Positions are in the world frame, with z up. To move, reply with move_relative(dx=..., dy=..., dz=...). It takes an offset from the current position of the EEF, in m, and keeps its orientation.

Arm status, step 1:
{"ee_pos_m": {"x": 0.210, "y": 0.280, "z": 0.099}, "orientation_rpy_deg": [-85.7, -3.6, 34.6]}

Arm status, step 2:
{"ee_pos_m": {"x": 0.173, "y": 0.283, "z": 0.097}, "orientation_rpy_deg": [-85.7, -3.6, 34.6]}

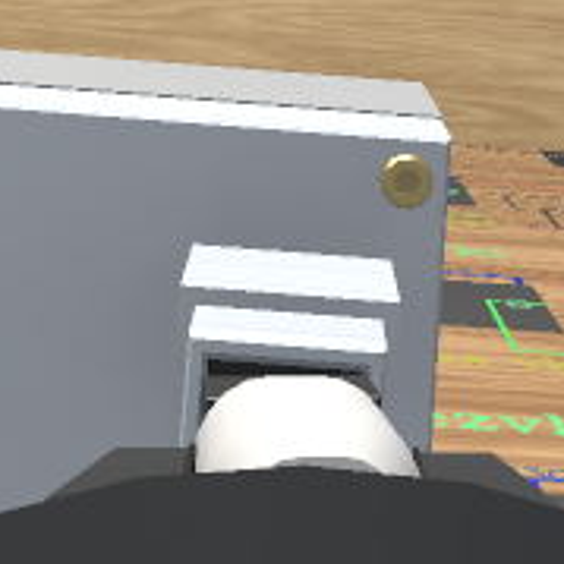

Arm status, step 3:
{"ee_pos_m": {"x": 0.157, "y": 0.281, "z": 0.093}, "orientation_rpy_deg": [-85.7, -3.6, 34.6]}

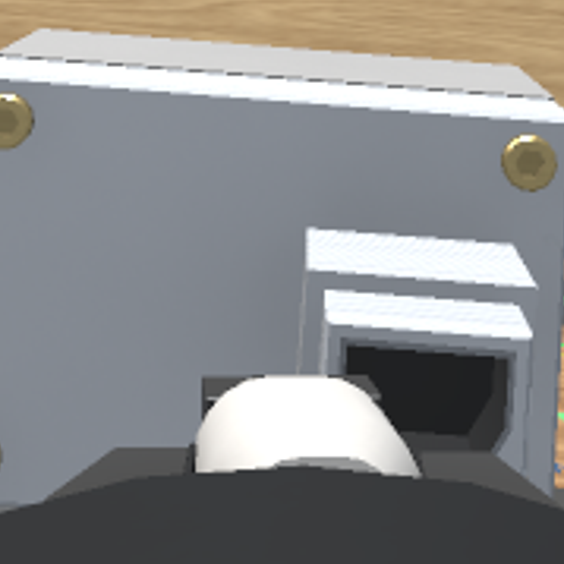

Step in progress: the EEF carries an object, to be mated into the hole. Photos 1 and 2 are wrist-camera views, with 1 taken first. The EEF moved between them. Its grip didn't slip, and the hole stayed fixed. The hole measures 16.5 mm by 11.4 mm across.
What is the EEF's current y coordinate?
0.281 m
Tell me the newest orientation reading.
[-85.7, -3.6, 34.6]
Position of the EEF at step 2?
{"x": 0.173, "y": 0.283, "z": 0.097}
